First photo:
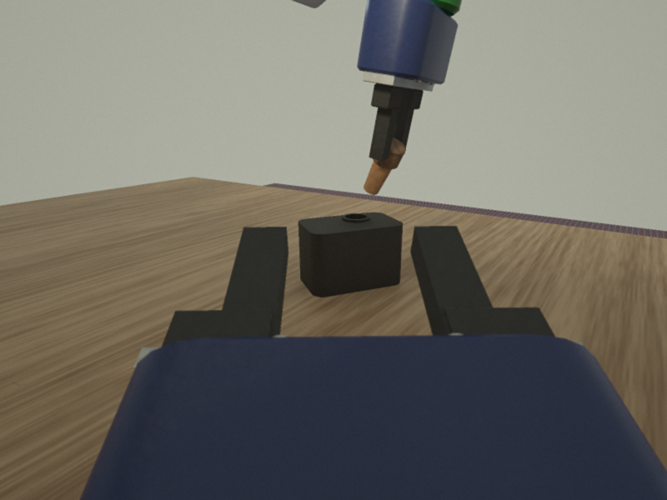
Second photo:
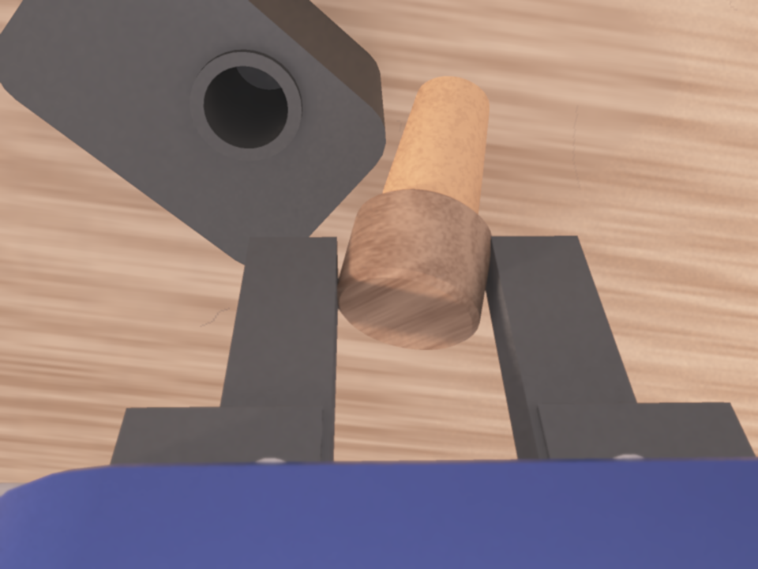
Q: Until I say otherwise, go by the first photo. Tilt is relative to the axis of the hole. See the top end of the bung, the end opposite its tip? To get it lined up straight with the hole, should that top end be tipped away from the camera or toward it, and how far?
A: Away from the camera, 25 degrees.
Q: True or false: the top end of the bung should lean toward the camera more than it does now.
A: False
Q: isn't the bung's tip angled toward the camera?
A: no
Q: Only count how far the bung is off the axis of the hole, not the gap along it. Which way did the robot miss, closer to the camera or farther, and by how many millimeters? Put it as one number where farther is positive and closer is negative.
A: +38.2 mm
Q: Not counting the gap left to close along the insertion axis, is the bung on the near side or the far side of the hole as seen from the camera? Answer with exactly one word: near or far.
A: far
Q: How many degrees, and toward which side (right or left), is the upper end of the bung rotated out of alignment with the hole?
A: 20° to the right
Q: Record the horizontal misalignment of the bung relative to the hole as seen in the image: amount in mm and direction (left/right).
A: 11.6 mm right
